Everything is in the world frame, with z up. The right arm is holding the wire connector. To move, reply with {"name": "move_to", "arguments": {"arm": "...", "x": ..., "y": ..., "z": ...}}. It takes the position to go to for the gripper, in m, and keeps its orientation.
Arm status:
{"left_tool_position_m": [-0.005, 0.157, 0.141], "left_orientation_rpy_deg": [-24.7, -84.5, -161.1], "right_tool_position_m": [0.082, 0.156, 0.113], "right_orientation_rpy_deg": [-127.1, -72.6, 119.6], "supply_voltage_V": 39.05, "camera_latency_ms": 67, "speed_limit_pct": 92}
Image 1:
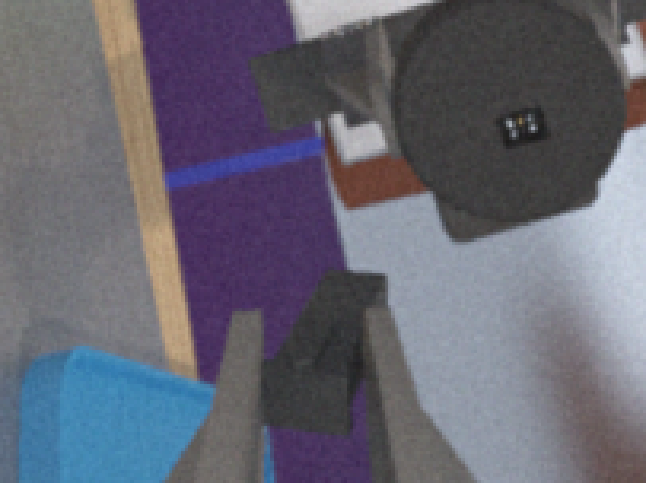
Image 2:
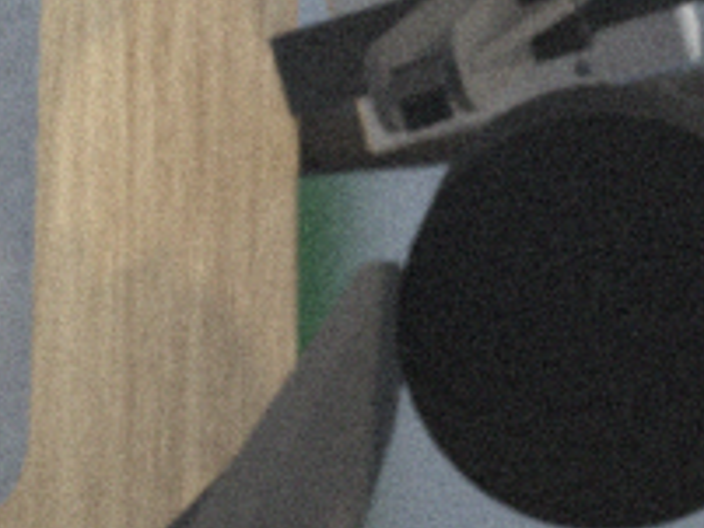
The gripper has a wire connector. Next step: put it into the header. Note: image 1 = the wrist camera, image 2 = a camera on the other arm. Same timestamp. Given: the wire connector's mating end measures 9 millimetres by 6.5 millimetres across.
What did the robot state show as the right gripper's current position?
[0.082, 0.156, 0.113]
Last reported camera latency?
67 ms
